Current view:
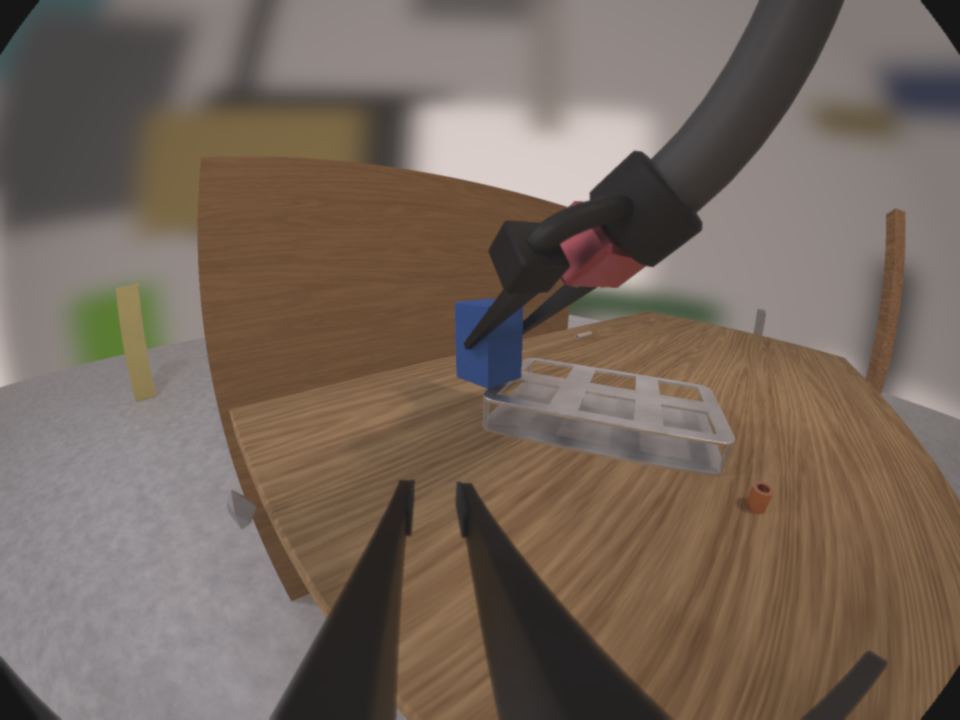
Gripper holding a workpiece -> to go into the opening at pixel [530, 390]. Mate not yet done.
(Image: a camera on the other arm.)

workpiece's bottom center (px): (488, 377)
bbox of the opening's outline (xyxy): [496, 378, 560, 404]
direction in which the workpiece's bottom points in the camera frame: [0.00, 0.96, 0.28]
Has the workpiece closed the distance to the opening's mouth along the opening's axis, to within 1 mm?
no
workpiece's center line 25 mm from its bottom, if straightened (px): (490, 350)
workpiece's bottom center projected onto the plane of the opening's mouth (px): (488, 383)
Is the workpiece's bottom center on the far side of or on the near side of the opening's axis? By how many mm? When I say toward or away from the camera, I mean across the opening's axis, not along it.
Can't tell exactly from this view: somewhere between 7.0 mm to the far side and 18.0 mm to the far side. I'd look again from closer, or from another side.
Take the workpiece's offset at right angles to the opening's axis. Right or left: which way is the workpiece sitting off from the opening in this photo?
left
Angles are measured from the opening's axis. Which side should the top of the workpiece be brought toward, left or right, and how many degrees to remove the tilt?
Right, 2°
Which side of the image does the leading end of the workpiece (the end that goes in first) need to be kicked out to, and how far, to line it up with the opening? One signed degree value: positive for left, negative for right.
2°
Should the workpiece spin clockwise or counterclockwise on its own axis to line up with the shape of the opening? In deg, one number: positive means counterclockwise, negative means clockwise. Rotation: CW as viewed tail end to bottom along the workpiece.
+23
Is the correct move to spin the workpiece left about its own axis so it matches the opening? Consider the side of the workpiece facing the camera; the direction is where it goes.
no
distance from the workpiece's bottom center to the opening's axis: 38.3 mm
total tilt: 2°
